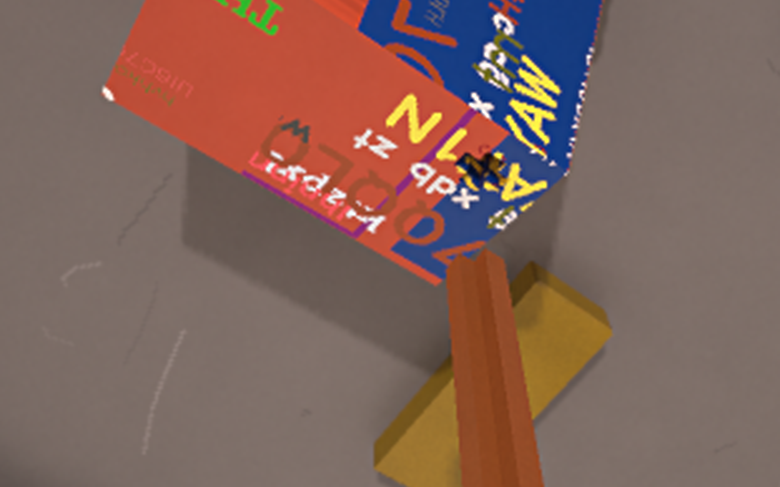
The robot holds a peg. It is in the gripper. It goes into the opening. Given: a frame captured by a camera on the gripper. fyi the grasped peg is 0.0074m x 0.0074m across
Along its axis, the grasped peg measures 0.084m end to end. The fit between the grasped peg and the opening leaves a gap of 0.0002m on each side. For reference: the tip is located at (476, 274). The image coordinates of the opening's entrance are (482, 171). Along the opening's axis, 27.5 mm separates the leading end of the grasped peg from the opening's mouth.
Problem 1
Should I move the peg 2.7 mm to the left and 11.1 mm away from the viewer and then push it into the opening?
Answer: No. Tilt the peg's rear end 9.4 degrees to the left and 25.4 degrees away from the viewer, pivoting on its tip. Then make that move, and slide it straight in.
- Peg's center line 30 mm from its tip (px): (494, 415)
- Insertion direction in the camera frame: [0.16, -0.84, 0.51]
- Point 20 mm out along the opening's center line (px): (454, 277)
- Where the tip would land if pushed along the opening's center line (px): (514, 120)
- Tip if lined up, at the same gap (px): (443, 320)
